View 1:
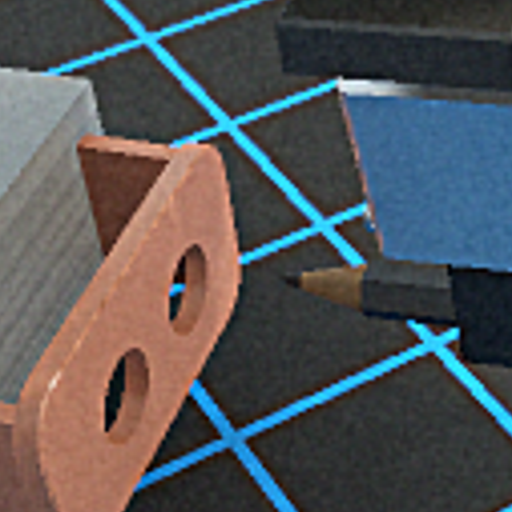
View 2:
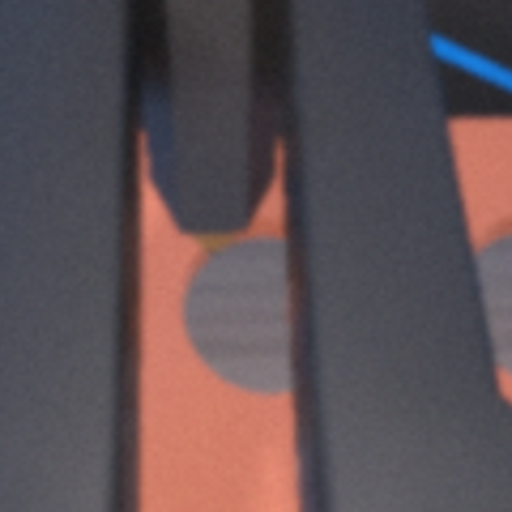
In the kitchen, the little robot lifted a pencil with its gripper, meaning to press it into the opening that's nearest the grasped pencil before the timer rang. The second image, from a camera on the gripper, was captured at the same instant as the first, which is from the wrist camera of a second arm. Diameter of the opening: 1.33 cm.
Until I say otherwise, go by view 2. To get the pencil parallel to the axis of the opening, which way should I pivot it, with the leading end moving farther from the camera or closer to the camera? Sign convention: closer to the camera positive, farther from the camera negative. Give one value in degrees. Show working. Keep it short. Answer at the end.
If it were straight, the pencil would be seen about 23° from end-on
It's seen about 20° from end-on
Its back end leans 23 - 20 = 3° closer to the camera, so its leading end points farther from the camera
Answer: 3
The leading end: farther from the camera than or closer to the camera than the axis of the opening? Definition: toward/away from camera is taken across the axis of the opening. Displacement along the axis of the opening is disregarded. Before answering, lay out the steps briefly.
View 2: leading end at (213, 250), opening at (268, 303)
View 1: leading end at (281, 278), opening at (189, 290)
Let g be the gap along the axis, d the offset away from view 2's camera, and s the offset to the right in view 2
s ≈ -4.2 mm
In view 2 it looks 3.1 mm out along the axis: 0.37 g + 0.93 d + 0.04 s = 3.1
In view 1 it looks 12.3 mm out along the axis: 0.93 g + 0.25 d - 0.28 s = 12.3
Solving: g = 12.3 mm, d = -1.4 mm
Answer: Closer
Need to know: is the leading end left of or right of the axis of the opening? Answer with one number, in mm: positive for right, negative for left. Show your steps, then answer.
Leading end at (213, 250), opening at (268, 303)
Gap along the axis ≈ 12.4 mm
Pushed straight in, it lands at (213, 319)
Its miss has a component of 54.6 px left
Scale that way ≈ 13.14 px/mm
Offset = 54.6 / 13.14 = 4.2 mm
Answer: -4.2
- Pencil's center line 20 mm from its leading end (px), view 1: (417, 293)
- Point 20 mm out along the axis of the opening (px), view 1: (323, 313)
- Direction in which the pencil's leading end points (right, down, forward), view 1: [-0.97, -0.11, 0.24]
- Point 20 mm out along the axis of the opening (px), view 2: (276, 186)
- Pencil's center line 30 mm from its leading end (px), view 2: (209, 61)
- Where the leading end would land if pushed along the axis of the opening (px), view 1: (199, 265)
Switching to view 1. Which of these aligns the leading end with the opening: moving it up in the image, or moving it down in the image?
Down
